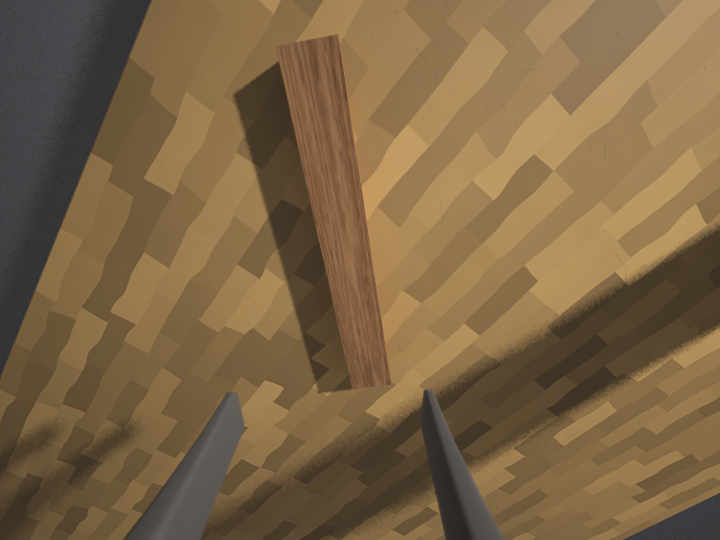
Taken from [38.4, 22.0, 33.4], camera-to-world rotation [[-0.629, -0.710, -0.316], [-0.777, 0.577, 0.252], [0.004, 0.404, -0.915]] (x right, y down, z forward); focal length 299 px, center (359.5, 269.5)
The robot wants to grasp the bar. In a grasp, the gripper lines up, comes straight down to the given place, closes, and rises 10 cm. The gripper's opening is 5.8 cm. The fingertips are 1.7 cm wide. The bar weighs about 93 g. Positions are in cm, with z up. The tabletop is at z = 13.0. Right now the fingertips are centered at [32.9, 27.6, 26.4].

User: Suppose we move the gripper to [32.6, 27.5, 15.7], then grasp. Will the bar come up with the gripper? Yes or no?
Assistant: No
